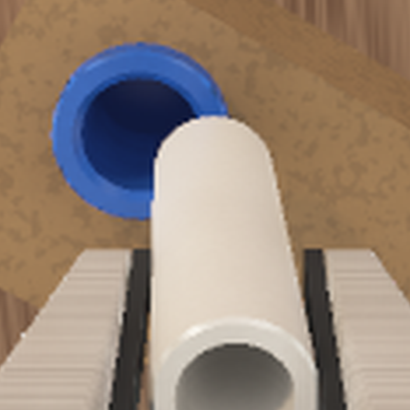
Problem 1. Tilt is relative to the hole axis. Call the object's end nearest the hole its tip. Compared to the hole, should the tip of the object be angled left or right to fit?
Right.
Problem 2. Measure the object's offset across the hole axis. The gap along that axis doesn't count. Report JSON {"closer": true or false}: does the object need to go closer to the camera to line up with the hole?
{"closer": true}
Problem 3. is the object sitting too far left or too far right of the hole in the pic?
too far right
